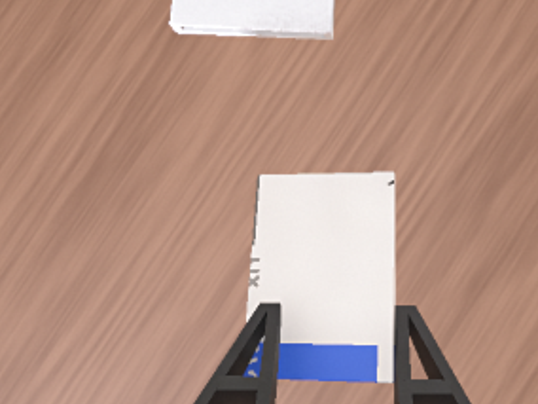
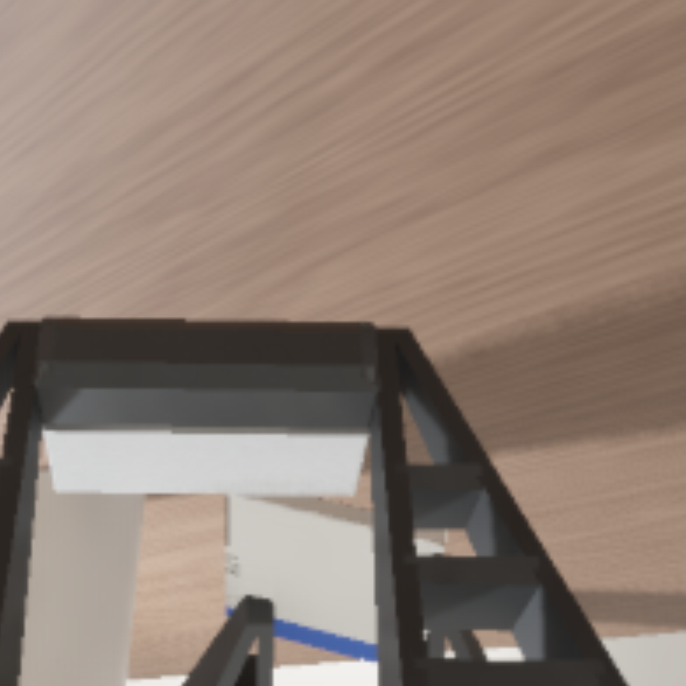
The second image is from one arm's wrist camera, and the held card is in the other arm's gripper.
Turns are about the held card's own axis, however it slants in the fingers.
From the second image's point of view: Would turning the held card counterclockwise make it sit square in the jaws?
Yes
